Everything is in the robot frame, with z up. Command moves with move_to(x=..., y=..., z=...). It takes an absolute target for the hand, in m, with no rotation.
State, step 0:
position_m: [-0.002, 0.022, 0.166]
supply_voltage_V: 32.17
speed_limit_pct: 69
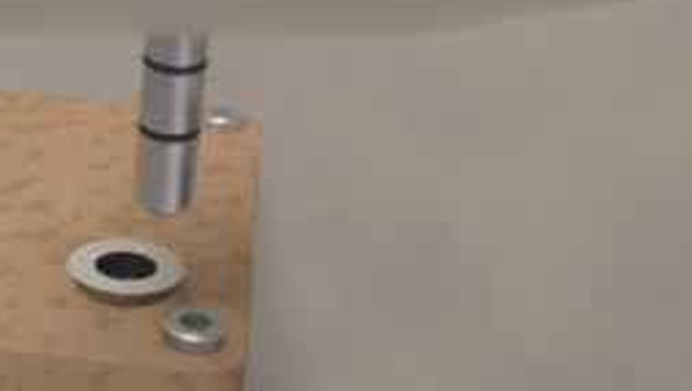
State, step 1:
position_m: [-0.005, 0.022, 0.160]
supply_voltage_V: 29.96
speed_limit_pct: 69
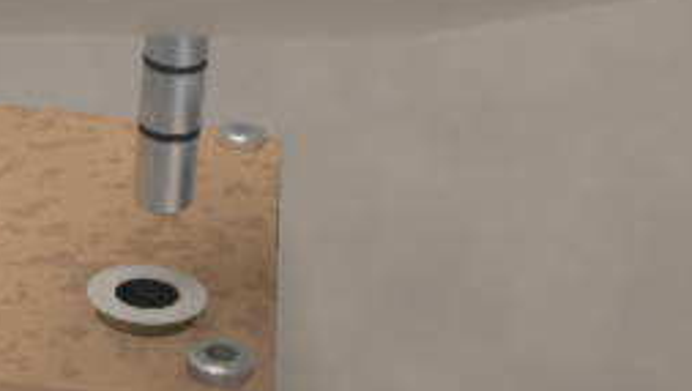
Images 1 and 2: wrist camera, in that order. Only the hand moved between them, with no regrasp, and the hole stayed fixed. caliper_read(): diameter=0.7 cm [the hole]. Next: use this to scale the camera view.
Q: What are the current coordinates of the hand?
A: [-0.005, 0.022, 0.160]
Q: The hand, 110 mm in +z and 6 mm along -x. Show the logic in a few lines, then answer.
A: Now at [-0.005, 0.022, 0.160]
Move by [-0.006, 0.000, 0.110]
x: -0.005 - 0.006 = -0.011
y: 0.022 + 0.000 = 0.022
z: 0.160 + 0.110 = 0.270
Answer: move_to(x=-0.011, y=0.022, z=0.270)
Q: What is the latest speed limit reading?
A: 69%
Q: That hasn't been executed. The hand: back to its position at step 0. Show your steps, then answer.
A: Now at [-0.005, 0.022, 0.160]
Move by [0.003, 0.000, 0.006]
x: -0.005 + 0.003 = -0.002
y: 0.022 + 0.000 = 0.022
z: 0.160 + 0.006 = 0.166
Answer: move_to(x=-0.002, y=0.022, z=0.166)
